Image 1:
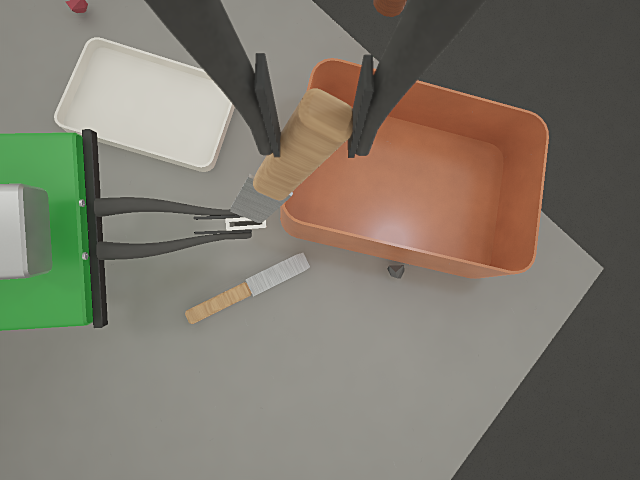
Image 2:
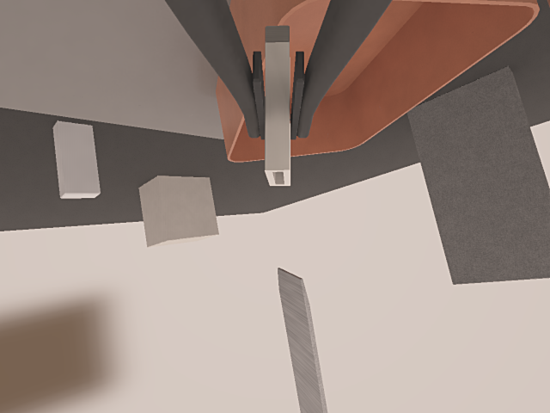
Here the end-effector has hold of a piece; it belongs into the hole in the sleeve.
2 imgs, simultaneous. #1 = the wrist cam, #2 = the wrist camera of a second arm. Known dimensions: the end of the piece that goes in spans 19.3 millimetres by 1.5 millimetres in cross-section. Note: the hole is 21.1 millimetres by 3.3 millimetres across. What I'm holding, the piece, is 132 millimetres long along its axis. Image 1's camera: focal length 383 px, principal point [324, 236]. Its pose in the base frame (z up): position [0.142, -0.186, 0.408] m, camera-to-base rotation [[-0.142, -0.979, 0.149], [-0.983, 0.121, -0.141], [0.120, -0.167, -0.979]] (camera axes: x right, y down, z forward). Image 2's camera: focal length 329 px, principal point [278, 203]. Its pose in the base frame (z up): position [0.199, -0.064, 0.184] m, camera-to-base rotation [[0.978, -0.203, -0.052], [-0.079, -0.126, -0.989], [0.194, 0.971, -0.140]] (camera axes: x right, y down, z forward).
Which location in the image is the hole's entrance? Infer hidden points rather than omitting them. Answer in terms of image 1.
[245, 223]

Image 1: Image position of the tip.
[245, 216]

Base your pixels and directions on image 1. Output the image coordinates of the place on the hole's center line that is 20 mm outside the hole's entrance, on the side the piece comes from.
[244, 222]

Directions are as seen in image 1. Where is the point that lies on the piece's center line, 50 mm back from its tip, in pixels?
[263, 194]

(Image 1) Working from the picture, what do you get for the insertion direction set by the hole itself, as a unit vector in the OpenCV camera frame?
[-0.14, -0.03, 0.99]

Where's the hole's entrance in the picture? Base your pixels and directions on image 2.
[279, 178]

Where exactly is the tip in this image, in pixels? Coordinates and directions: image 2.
[289, 273]

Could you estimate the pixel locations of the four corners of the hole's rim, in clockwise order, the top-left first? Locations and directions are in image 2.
[272, 171], [283, 171], [284, 184], [275, 184]

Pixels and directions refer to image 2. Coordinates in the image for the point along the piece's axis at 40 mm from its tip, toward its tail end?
[308, 386]

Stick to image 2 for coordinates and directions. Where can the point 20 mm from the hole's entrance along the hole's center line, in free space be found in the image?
[279, 239]

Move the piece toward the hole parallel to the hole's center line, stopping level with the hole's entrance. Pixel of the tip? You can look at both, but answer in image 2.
[288, 179]

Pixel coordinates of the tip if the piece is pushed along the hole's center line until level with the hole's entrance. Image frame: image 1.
[247, 218]

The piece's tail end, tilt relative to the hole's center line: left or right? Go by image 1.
Right

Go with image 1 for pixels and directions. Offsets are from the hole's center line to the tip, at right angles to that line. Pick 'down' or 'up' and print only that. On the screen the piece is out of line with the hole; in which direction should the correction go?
down

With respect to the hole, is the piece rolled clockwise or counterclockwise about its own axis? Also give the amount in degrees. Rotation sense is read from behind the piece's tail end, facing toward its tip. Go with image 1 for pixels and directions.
Clockwise, 25.7 degrees

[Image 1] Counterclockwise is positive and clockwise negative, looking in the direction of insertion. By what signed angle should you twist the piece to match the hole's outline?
+25.7°

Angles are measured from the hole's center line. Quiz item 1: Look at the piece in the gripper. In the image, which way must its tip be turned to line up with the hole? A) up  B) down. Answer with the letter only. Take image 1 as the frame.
A

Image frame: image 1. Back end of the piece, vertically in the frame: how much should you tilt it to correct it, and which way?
10.1°, down

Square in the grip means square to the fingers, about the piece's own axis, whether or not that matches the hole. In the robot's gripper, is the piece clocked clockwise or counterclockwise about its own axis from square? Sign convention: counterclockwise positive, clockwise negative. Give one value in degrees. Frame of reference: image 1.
-18.7

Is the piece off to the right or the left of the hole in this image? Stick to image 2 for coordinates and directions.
The right

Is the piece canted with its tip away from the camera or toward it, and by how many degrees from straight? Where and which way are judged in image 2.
Tip toward the camera, 13.2°
